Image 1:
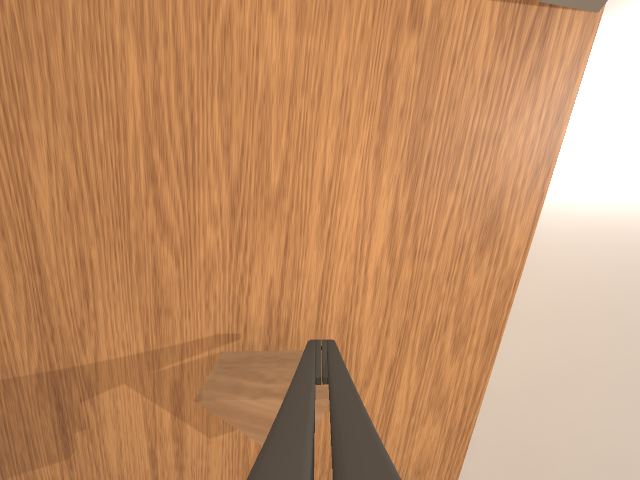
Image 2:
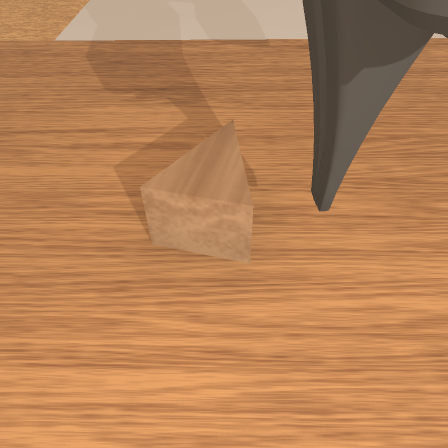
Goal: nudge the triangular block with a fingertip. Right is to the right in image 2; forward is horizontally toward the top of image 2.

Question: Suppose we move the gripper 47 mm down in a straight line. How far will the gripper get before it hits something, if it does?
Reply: About 31 mm
